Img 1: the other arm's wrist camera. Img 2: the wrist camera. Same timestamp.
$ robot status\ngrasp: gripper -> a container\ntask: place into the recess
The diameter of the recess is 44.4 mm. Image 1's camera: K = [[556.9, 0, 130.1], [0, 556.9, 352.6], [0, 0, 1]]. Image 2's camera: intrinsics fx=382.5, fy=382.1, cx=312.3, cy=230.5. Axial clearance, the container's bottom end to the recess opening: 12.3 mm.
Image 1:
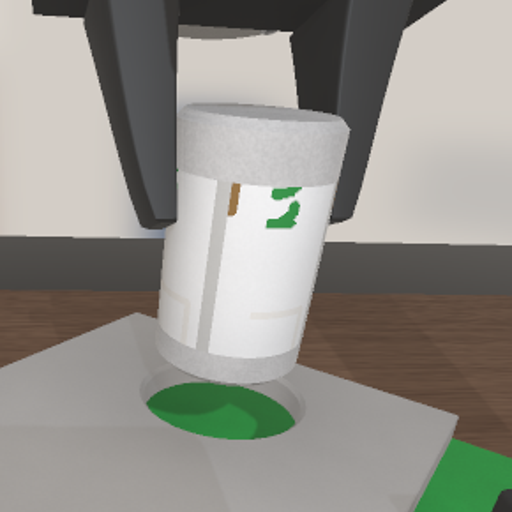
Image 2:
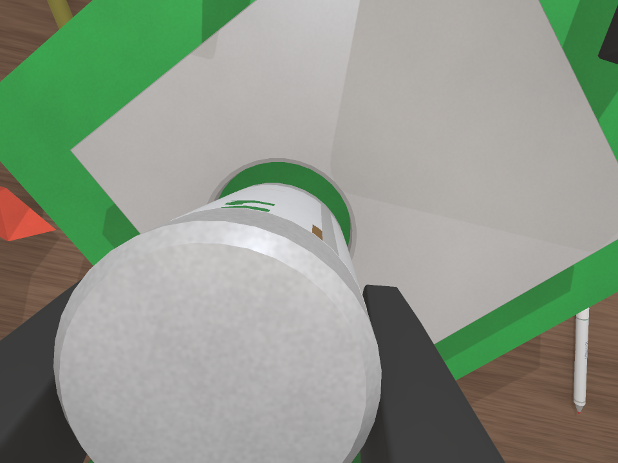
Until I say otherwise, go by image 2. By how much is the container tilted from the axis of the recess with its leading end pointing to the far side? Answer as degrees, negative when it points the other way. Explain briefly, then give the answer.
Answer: Leading end at (274,253)
50 mm back along its center line: (235,341)
If it were straight, that would be at (236,363)
The difference has a component of 20.3 px to the near side
At about 6.04 px/mm, that's 20.3 / 6.04 = 3.4 mm
Its tail end leans asin(3.4 / 50) = 4° that way, so its leading end points to the far side
Answer: 4
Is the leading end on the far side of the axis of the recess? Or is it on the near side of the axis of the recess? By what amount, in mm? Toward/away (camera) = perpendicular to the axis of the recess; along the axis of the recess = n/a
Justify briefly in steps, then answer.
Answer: Image 2: leading end at (274,253), recess at (279,236)
Image 1: leading end at (224,352), recess at (221,393)
Let g be the gap along the axis, d the offset away from image 2's camera, and s the offset to the right in image 2
s ≈ 0.4 mm
In image 2 it looks 4.8 mm out along the axis: 0.29 g + 0.96 d - 0.01 s = 4.8
In image 1 it looks 11.4 mm out along the axis: 0.88 g + 0.47 d - 0.07 s = 11.4
Solving: g = 12.3 mm, d = 1.3 mm
Answer: 1.3 mm to the far side
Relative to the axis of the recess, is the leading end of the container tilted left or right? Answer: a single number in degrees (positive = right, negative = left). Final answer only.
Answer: 1
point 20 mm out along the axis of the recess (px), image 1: (229,328)
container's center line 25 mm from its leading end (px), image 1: (237,267)
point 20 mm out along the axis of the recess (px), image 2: (271,258)
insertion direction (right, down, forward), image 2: [0.01, -0.26, 0.96]
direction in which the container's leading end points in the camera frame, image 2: [0.01, -0.19, 0.98]
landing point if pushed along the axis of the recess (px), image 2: (279,240)
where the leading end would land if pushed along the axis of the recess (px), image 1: (219,391)
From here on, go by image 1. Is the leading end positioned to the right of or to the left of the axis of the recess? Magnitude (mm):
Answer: 0.6 mm left
